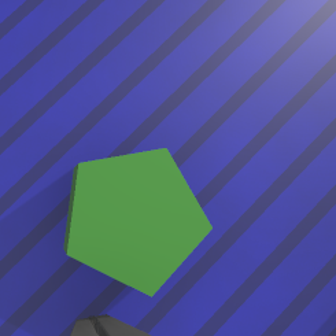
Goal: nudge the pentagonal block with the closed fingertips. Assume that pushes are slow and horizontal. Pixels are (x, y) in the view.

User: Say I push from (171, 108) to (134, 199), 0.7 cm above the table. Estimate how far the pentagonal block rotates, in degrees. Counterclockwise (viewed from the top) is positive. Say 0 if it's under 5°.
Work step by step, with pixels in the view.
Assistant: In the view, it goes mostly down.
The center of mass is at (129, 216).
The push's line passes through the center of mass.
Pushing down, through the center of mass, slides it with almost no turn.
Answer: 0
